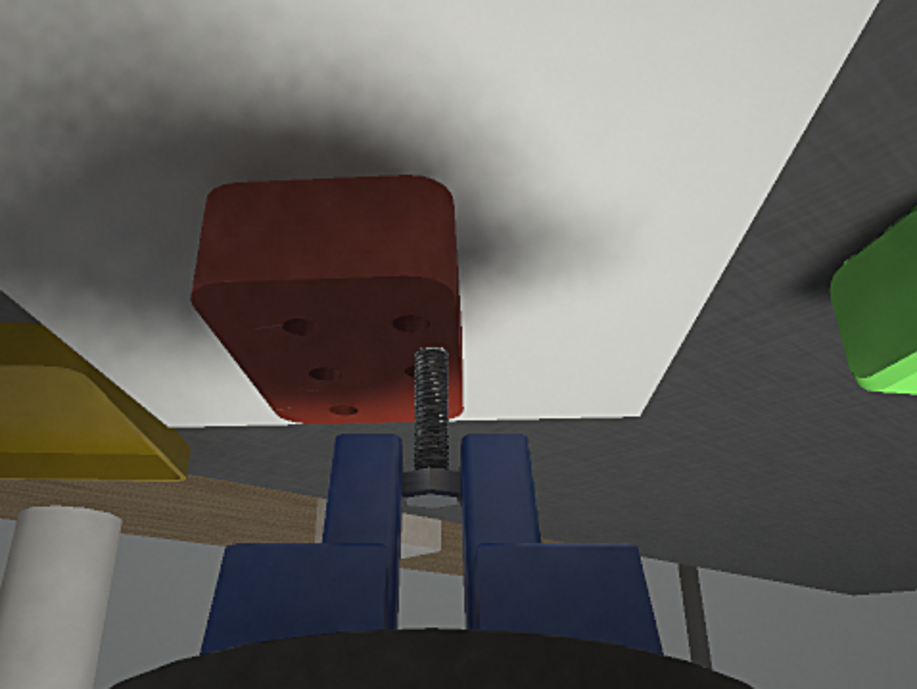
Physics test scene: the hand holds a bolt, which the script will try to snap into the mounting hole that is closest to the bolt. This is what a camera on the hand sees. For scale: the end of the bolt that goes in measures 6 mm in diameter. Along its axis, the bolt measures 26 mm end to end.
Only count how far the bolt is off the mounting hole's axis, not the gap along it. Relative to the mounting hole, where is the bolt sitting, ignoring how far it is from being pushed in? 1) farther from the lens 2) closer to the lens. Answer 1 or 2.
2
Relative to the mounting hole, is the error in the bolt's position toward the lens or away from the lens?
Toward the lens
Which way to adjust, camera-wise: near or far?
Far.
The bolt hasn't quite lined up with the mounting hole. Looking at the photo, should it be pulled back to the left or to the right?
It should be pulled back to the left.
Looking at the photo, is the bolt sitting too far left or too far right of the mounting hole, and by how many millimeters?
Too far right, 3.7 mm
